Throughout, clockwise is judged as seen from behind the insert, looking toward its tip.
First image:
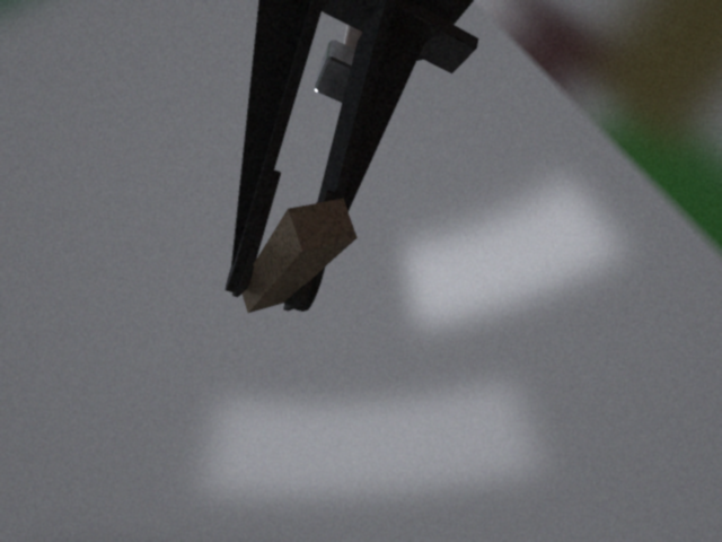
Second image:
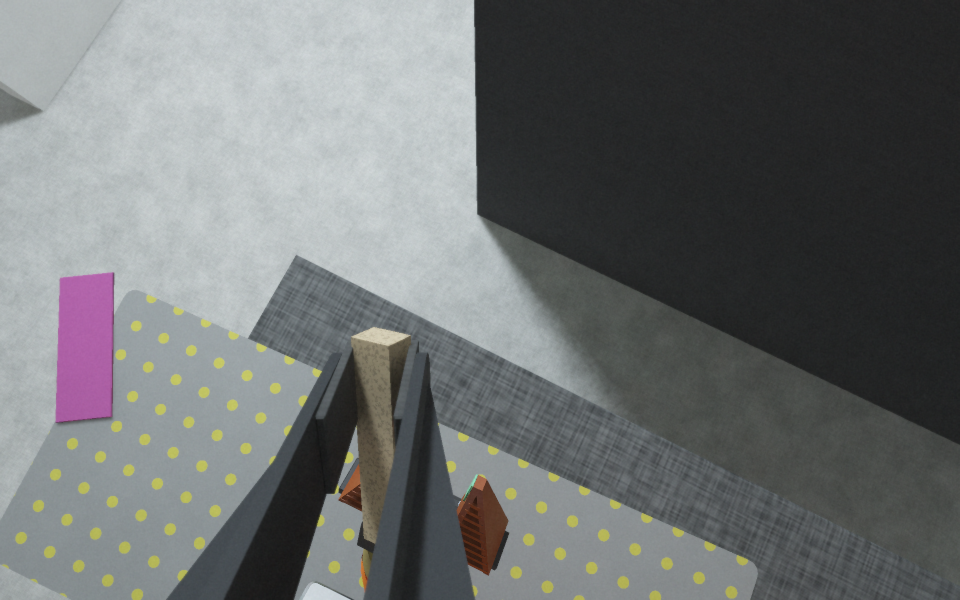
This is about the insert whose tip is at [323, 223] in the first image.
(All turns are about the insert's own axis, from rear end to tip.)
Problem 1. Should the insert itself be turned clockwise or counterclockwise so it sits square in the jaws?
Counterclockwise
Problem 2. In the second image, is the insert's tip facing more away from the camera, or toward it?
Away
